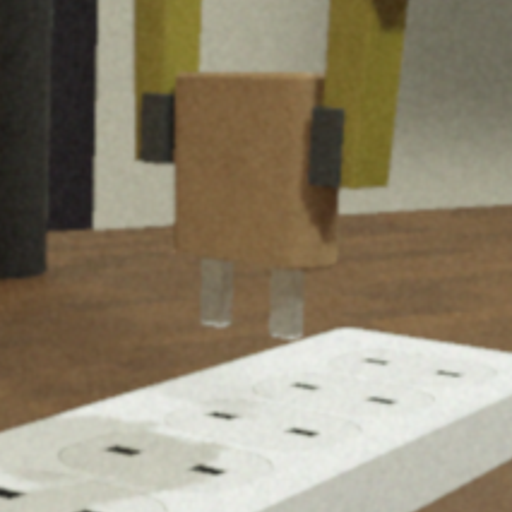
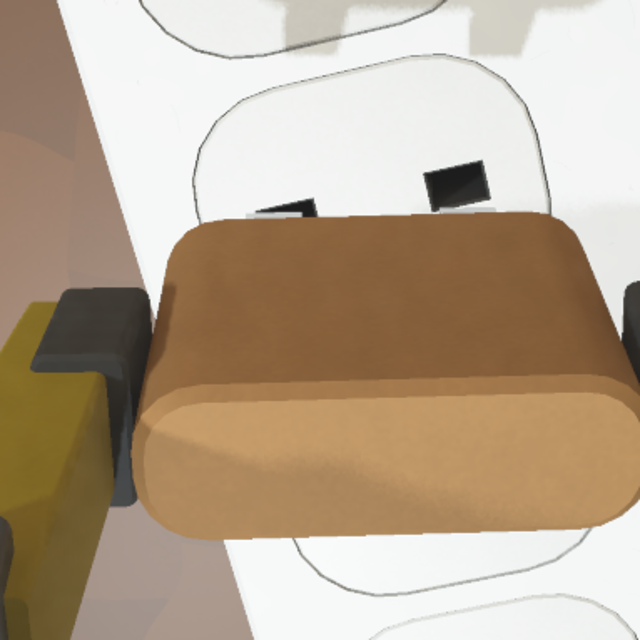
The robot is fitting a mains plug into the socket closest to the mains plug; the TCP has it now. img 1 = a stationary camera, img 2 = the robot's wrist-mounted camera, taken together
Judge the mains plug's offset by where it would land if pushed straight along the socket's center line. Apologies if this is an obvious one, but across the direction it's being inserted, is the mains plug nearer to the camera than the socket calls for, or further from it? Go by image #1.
nearer
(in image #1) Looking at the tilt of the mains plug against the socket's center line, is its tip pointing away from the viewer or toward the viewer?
toward
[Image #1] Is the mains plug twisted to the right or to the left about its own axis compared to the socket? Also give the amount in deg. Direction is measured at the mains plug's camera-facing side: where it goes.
left, 12°
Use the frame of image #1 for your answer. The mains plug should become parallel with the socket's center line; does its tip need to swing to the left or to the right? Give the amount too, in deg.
left, 1°
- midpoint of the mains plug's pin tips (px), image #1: (250, 330)
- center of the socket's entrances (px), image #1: (261, 423)
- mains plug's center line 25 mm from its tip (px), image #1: (253, 220)
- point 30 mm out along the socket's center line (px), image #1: (268, 297)
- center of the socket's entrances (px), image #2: (372, 205)
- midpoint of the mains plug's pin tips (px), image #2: (370, 225)
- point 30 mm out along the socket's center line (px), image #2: (372, 293)
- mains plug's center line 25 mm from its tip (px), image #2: (379, 311)
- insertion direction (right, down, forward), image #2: [0.01, -0.39, 0.92]
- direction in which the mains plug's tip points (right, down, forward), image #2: [-0.02, -0.40, 0.91]
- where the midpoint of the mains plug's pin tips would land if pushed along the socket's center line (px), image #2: (371, 162)
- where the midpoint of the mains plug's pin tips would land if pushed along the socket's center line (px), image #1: (245, 427)
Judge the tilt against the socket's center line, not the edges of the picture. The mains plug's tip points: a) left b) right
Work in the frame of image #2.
a
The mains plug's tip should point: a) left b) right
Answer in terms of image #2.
b
